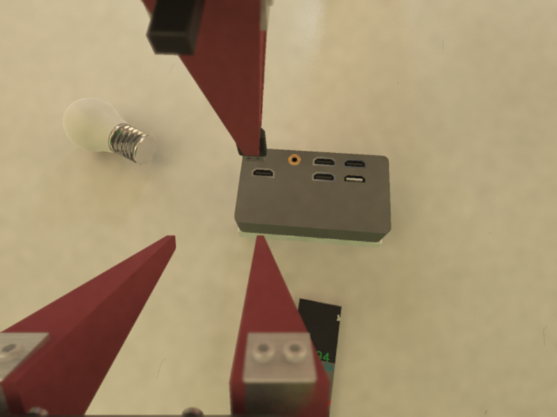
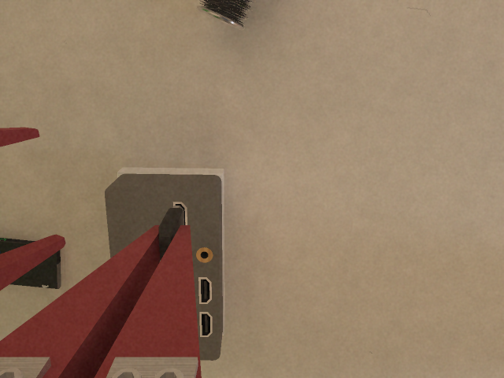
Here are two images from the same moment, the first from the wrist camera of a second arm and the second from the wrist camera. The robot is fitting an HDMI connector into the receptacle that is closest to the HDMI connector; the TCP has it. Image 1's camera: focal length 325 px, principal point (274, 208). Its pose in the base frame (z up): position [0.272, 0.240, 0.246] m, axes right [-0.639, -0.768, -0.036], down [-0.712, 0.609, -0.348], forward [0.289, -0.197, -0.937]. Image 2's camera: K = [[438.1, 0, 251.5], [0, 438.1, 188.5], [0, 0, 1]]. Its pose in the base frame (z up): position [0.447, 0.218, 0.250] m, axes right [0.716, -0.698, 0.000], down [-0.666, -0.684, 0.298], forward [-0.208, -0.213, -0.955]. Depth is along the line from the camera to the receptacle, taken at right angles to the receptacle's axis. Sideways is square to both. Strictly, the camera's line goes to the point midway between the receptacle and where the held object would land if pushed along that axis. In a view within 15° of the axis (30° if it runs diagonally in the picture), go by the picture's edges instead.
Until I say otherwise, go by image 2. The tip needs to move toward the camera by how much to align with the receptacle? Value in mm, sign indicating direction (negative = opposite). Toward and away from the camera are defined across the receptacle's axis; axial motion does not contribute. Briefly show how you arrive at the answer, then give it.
Image 2: tip at (179, 218), receptacle at (180, 217)
Image 1: tip at (254, 158), receptacle at (263, 172)
Let g be the gap along the axis, d the offset away from image 2's camera, and s the offset to the right in image 2
s ≈ -0.1 mm
In image 2 it looks 1.0 mm out along the axis: 0.39 g + 0.92 d = 1.0
In image 1 it looks 10.2 mm out along the axis: 0.45 g - 0.54 d + 0.71 s = 10.2
Solving: g = 16.0 mm, d = -5.7 mm
Final answer: -5.7
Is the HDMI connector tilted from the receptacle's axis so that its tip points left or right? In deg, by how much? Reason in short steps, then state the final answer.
Tip at (179, 218)
30 mm back along its center line: (168, 244)
If it were straight, that would be at (168, 244)
The difference has a component of 0.0 px left
At about 2.42 px/mm, that's 0.0 / 2.42 = 0.0 mm
Its back end leans asin(0.0 / 30) = 0° that way
Final answer: 0°
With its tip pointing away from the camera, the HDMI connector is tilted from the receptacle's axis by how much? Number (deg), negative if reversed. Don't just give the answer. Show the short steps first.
If it were straight, the HDMI connector would be seen about 23° from end-on
It's seen about 23° from end-on
Its back end leans 23 - 23 = 0°
Final answer: 0
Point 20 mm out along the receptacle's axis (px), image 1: (261, 159)
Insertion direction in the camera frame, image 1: [0.04, 0.35, 0.94]
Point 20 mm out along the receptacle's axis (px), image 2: (173, 232)
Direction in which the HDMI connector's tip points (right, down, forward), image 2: [0.00, -0.30, 0.95]
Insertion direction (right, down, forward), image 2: [0.00, -0.30, 0.95]
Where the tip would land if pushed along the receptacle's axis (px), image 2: (184, 207)
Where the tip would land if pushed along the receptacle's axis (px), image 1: (256, 169)
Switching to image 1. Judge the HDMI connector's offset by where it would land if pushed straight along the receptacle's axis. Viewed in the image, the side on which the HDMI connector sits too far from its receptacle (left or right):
Left
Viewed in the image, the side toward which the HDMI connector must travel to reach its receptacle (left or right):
Right
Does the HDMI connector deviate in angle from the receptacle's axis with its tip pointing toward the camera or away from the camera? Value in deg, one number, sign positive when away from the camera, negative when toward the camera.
0
